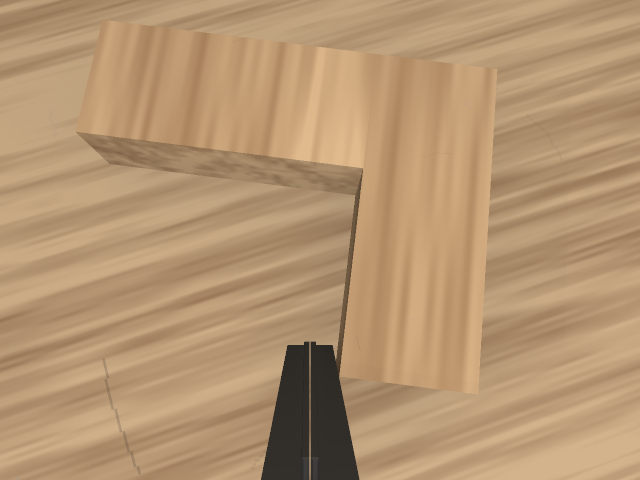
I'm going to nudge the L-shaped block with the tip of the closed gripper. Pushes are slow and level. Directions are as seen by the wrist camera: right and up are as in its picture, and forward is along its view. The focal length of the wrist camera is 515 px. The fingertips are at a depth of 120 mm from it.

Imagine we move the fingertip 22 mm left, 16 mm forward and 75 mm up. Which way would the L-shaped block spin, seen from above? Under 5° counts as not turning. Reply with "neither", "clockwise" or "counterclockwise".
clockwise

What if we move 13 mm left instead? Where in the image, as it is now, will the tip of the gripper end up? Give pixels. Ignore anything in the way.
(254, 364)
